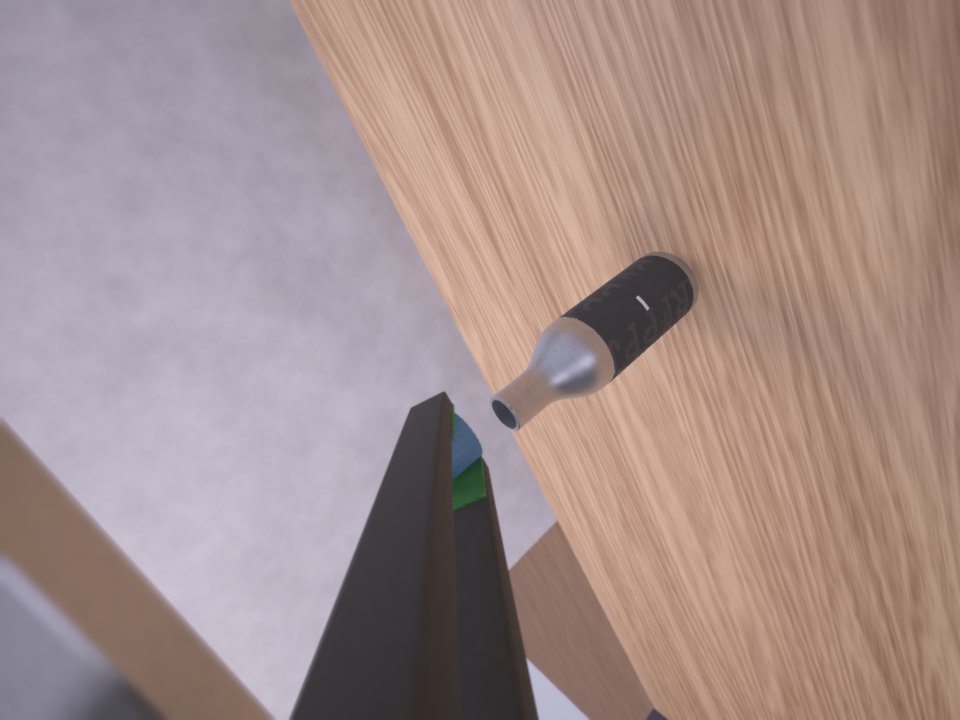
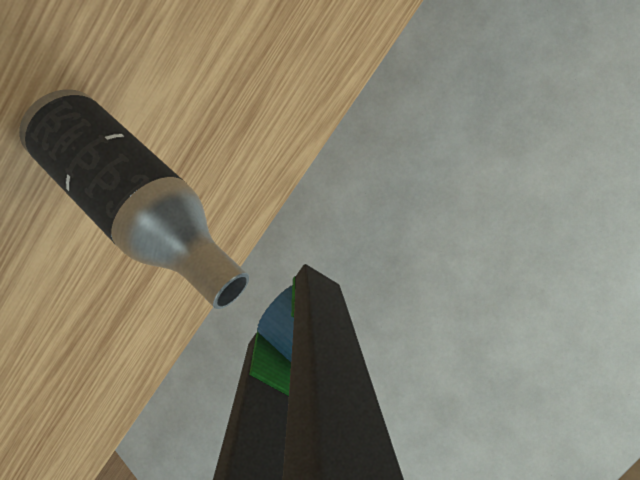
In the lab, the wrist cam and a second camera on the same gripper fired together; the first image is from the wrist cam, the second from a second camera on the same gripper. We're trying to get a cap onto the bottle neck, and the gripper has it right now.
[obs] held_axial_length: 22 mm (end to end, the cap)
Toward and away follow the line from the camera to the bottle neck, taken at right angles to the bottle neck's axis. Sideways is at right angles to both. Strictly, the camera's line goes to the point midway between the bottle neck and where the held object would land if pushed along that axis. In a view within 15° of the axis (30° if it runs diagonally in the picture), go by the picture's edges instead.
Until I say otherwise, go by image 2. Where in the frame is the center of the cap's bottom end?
(279, 307)
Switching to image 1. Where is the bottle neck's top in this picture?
(503, 414)
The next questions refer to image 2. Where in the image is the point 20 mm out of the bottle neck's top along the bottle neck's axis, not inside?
(278, 337)
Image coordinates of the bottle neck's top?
(232, 291)
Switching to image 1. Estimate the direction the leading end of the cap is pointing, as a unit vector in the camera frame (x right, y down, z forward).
[0.74, -0.55, 0.40]
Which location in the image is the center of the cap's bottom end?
(463, 432)
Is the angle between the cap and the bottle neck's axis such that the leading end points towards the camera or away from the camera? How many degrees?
towards, 2°
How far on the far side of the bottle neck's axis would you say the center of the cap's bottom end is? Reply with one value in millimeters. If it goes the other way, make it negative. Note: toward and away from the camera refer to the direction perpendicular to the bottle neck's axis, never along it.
11
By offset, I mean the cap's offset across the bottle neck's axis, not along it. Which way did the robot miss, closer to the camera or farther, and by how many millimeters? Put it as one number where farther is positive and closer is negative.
+11 mm
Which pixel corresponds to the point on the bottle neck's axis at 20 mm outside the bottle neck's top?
(457, 452)
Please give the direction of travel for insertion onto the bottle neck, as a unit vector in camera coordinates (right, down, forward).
[0.74, -0.53, 0.42]
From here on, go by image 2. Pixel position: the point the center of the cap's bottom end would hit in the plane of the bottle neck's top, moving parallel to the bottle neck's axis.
(255, 285)
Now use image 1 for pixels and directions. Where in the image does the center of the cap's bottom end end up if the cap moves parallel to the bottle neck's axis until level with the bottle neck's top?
(486, 414)
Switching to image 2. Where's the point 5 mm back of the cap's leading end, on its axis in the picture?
(291, 318)
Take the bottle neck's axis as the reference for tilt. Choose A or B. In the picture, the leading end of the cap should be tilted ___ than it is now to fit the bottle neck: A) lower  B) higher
B
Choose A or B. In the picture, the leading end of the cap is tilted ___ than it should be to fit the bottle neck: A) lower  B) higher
A
